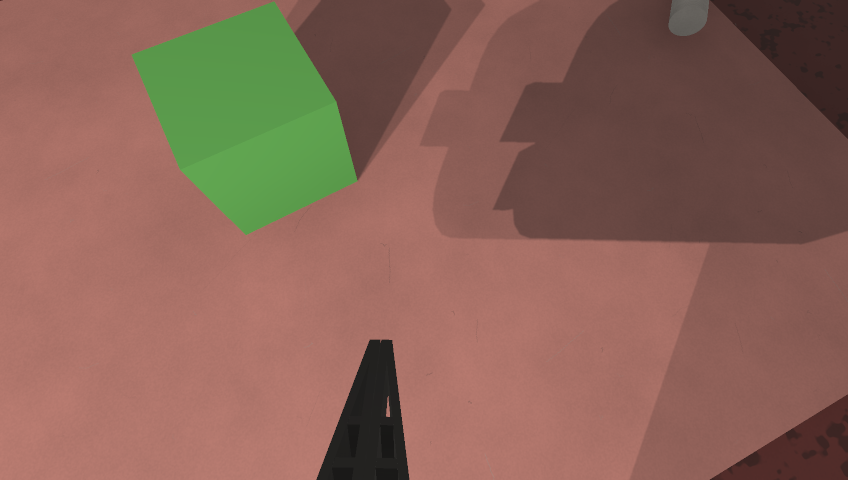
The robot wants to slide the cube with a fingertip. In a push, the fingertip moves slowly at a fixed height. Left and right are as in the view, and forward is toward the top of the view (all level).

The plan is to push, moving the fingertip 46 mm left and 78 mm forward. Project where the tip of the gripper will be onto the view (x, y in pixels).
(255, 116)

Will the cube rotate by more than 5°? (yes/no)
no

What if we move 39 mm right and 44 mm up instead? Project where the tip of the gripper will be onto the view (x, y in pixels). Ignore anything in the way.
(584, 328)

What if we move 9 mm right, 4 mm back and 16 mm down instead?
(413, 374)

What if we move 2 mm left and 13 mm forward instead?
(376, 307)

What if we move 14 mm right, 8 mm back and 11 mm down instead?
(433, 389)

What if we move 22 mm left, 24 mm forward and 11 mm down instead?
(317, 280)

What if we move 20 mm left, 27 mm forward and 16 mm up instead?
(303, 240)

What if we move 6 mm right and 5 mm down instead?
(405, 359)
